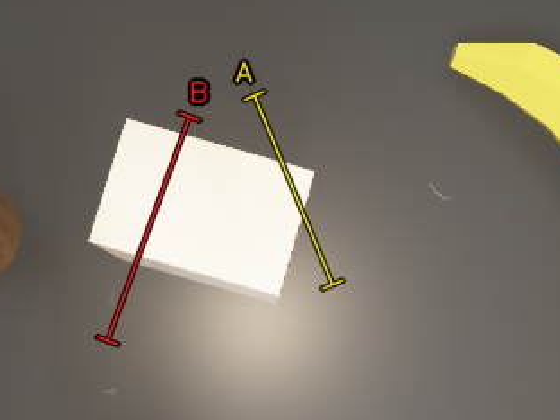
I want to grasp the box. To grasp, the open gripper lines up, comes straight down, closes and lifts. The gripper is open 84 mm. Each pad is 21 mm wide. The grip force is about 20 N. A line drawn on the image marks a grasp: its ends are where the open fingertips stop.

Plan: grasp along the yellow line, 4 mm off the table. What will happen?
It slips out as the fingers close.
